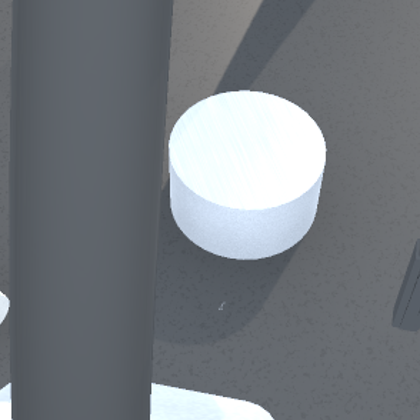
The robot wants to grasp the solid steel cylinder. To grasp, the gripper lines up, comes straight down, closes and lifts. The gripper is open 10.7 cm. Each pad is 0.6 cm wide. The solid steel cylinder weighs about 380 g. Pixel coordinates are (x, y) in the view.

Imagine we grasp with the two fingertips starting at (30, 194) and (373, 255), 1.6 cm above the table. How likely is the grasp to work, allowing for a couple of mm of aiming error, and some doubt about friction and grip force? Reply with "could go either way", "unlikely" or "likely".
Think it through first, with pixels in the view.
Way in: clear.
The fingers overlap it by 1.0 cm from their tips.
They only catch its edge, so the first finger pushes it aside.
Answer: unlikely
